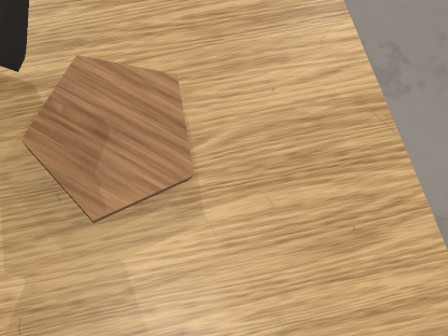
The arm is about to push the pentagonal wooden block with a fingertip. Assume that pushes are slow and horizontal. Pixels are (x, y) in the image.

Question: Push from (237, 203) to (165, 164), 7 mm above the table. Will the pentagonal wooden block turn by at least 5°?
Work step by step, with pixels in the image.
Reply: In the image, it goes mostly left.
The center of mass is at (112, 134).
The push's line passes through the center of mass.
Pushing left, through the center of mass, slides it with almost no turn.
Answer: No
